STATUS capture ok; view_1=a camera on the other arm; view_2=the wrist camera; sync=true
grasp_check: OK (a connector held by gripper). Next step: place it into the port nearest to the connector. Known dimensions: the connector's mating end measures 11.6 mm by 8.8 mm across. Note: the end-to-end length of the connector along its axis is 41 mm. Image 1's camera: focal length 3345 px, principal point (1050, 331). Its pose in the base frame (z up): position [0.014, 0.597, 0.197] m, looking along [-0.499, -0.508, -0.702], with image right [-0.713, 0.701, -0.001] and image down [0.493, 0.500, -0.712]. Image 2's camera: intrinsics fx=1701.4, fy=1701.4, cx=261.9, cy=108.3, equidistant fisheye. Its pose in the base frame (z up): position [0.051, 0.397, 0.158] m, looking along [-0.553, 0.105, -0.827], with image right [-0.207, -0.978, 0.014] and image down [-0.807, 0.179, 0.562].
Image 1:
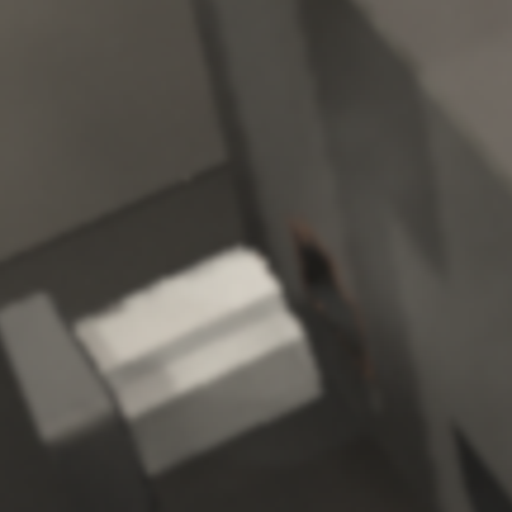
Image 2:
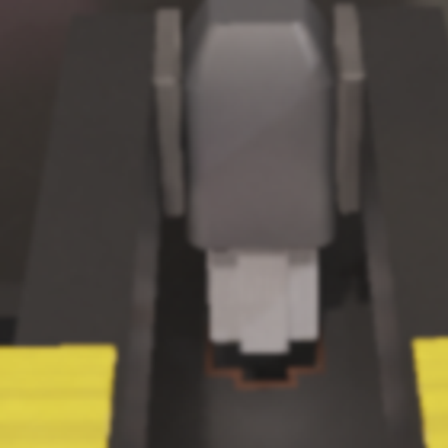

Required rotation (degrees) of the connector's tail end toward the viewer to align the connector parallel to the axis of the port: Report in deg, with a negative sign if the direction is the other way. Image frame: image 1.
2

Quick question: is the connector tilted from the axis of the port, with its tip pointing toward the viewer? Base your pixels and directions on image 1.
yes
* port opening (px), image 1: (330, 298)
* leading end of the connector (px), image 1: (283, 318)
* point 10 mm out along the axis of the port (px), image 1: (212, 347)
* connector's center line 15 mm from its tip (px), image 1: (105, 402)
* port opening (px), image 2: (264, 349)
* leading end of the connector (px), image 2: (263, 322)
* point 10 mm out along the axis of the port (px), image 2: (263, 282)
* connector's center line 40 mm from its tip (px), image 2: (256, 8)
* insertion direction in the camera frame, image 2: [0.02, 0.83, 0.56]
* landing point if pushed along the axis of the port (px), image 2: (264, 349)
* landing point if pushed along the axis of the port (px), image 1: (331, 298)
